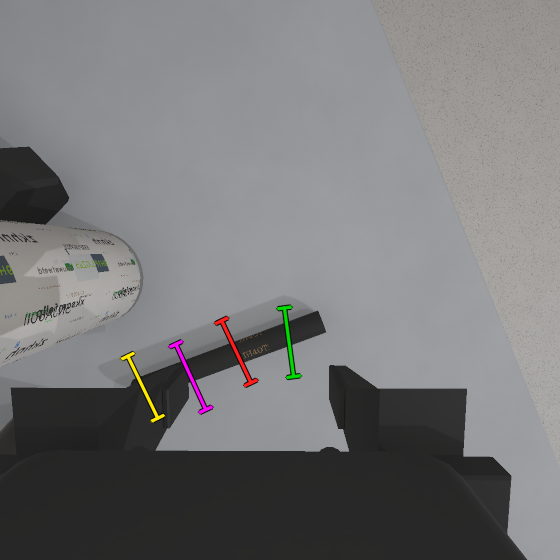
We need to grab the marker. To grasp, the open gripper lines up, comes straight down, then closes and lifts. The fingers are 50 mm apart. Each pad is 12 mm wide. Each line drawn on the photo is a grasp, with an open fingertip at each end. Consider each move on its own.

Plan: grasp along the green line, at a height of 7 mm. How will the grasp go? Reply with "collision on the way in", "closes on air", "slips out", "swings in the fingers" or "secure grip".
secure grip

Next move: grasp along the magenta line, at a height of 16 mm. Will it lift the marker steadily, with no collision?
No.
